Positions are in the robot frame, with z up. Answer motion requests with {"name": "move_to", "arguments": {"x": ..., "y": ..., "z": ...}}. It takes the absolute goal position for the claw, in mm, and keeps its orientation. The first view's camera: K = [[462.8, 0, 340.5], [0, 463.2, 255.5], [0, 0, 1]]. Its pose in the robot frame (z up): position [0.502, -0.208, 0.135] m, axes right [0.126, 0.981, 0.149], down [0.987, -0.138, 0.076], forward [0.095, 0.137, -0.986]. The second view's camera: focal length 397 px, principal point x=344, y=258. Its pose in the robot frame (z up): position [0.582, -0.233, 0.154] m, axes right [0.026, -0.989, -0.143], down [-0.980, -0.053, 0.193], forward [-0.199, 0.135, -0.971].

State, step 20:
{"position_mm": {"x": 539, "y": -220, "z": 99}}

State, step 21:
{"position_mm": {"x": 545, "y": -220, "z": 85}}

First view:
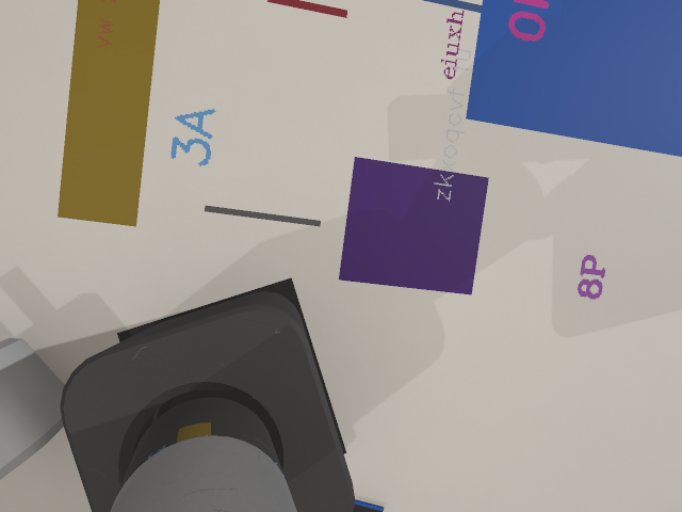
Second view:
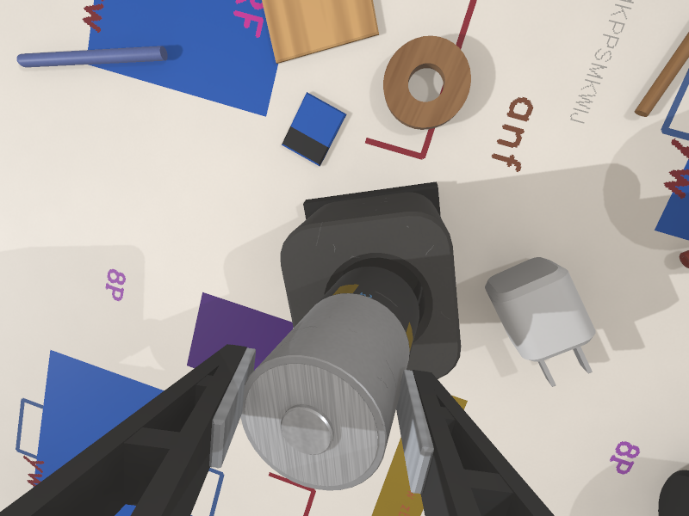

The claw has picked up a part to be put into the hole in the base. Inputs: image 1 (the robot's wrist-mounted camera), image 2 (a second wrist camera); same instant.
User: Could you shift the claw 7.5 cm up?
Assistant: {"name": "move_to", "arguments": {"x": 545, "y": -220, "z": 160}}

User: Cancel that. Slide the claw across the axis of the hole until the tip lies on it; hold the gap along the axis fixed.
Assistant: {"name": "move_to", "arguments": {"x": 545, "y": -221, "z": 85}}
